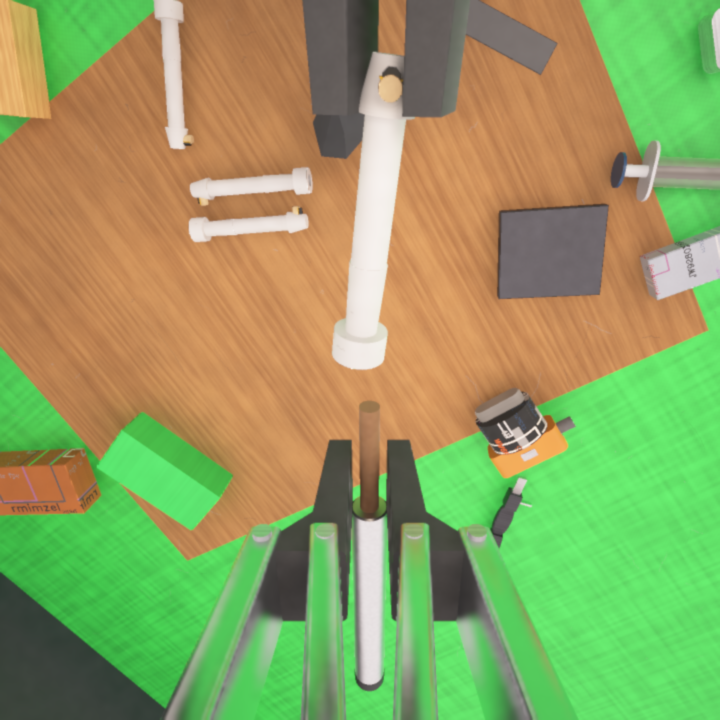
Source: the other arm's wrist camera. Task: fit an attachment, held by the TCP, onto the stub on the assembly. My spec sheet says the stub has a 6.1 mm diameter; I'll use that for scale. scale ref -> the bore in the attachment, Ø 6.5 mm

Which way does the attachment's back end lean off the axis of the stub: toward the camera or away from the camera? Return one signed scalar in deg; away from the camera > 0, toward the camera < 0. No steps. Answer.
-2
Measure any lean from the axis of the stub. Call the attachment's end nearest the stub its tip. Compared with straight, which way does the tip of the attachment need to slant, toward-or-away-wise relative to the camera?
Toward the camera
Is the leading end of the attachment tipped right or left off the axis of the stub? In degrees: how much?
left, 6°
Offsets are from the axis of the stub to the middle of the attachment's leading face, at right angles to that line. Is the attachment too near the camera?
No
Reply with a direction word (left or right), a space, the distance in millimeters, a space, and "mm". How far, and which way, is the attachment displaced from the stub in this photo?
left 3 mm
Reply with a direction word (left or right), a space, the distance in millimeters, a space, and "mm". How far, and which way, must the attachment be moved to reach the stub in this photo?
right 3 mm
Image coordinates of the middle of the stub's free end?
[369, 406]
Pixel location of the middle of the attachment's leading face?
[358, 355]
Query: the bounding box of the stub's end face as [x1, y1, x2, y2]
[358, 400, 380, 412]
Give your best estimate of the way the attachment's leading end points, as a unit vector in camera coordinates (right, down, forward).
[-0.11, 0.83, 0.54]
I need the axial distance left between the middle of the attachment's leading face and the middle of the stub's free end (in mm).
15 mm
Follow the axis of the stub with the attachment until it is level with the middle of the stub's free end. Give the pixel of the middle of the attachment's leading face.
[358, 402]
